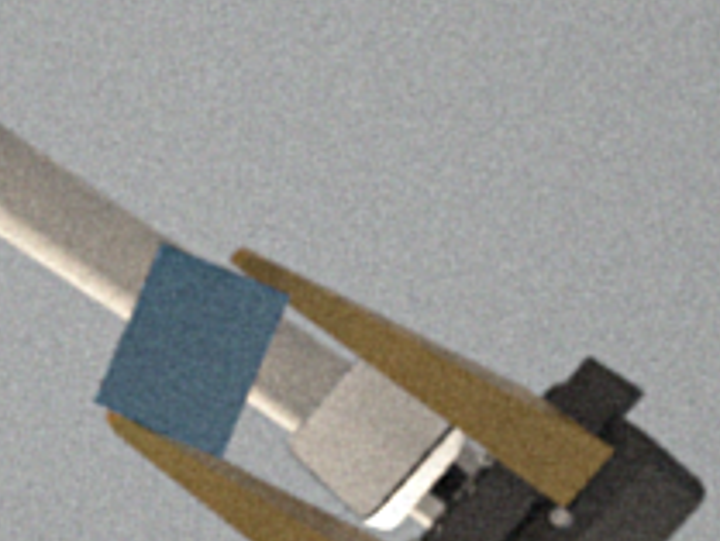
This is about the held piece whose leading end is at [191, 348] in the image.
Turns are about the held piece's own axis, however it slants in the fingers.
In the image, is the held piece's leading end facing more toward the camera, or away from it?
toward
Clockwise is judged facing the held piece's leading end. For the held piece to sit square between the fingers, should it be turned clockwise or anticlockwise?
clockwise
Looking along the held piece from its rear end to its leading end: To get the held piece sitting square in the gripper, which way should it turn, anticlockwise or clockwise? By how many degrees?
15.6° anticlockwise
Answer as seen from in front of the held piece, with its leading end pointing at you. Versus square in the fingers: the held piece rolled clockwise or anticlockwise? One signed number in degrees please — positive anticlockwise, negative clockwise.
15.6
